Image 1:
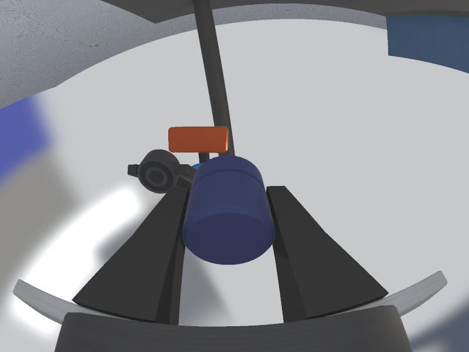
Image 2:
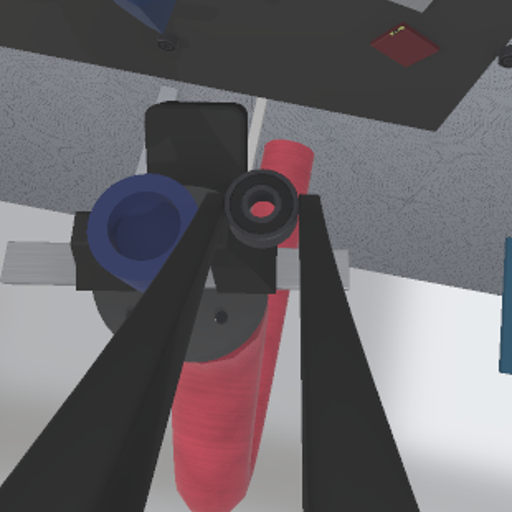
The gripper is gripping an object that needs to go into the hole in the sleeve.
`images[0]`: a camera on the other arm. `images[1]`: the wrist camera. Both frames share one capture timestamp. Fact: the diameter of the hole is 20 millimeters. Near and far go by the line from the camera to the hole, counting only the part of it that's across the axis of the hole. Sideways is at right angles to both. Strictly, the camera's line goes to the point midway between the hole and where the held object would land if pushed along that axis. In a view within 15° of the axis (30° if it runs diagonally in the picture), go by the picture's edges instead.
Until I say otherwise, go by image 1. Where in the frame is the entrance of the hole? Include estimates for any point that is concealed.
(227, 186)
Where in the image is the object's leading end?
(156, 177)
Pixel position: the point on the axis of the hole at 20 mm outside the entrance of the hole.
(227, 163)
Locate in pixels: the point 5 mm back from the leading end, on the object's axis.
(159, 171)
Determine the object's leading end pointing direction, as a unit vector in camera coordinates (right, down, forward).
[-0.01, 0.56, -0.83]
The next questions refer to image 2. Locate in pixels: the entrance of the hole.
(144, 225)
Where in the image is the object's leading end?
(263, 213)
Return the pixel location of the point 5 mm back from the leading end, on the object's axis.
(262, 208)
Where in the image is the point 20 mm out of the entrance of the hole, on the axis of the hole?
(125, 202)
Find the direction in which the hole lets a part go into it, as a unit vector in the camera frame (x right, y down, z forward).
[-0.06, 0.32, 0.94]
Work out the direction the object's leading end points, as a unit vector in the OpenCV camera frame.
[-0.02, 0.33, 0.94]
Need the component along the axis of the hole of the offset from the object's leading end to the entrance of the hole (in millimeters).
3.3
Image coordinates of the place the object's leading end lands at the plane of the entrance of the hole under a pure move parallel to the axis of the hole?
(263, 217)
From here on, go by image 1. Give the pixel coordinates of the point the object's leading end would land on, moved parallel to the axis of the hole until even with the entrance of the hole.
(154, 181)
